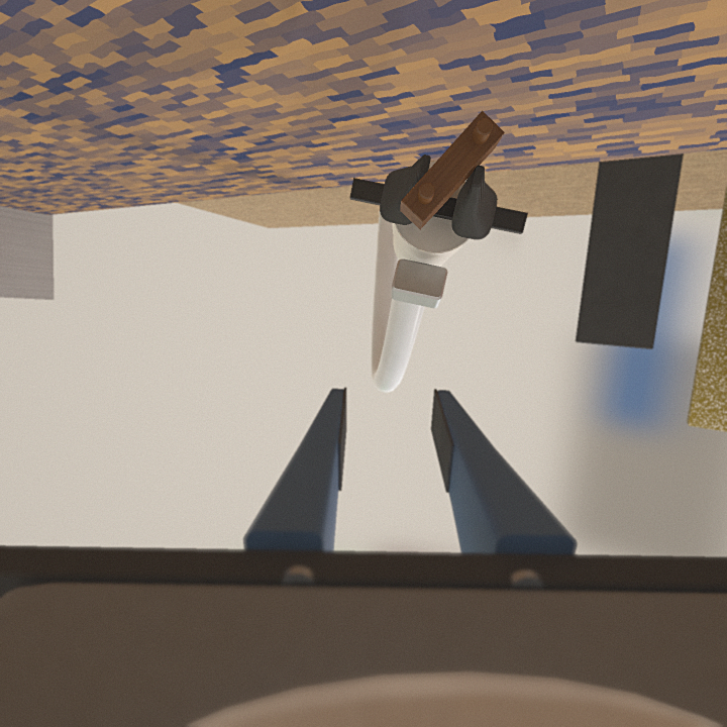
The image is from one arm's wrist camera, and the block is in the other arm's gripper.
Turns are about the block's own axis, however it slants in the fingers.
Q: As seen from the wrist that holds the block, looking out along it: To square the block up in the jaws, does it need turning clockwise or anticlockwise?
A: Clockwise
